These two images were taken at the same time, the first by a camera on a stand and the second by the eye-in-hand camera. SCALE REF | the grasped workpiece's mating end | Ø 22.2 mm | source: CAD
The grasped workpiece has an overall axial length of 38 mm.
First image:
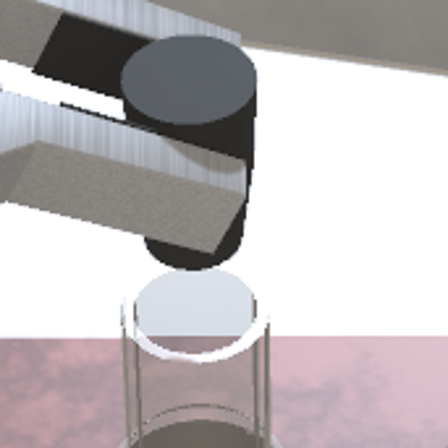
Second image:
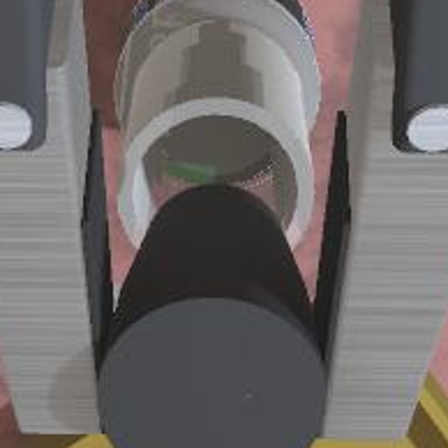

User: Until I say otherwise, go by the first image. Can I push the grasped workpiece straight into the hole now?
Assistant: Yes. It's lined up and straight, so slide it straight in.
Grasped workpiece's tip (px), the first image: (193, 236)
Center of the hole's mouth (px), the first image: (195, 309)
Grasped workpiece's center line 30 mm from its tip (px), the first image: (190, 112)
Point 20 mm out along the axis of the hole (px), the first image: (193, 230)
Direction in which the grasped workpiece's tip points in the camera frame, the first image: [-0.01, 0.78, 0.62]
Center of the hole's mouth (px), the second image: (214, 195)
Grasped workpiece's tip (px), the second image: (214, 250)
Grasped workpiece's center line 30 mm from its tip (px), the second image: (211, 365)
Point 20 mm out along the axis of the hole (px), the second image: (213, 255)
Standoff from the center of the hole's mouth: 18.5 mm
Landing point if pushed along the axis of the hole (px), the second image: (215, 195)
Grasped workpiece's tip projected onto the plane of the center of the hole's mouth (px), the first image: (195, 309)
